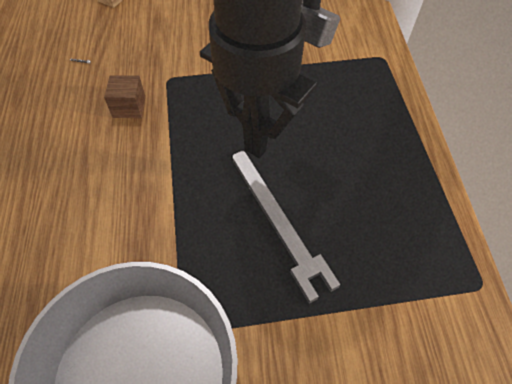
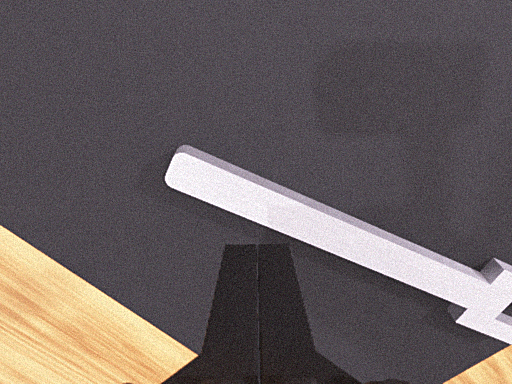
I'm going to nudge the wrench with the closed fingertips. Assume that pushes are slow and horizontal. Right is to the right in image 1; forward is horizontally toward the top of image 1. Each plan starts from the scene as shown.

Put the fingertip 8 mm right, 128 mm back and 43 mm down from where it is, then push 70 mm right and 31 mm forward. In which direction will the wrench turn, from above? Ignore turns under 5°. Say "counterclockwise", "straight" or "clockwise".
counterclockwise

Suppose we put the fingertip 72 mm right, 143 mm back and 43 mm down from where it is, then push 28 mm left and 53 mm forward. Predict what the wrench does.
It slides along with almost no turn.

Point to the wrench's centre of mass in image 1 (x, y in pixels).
(281, 224)
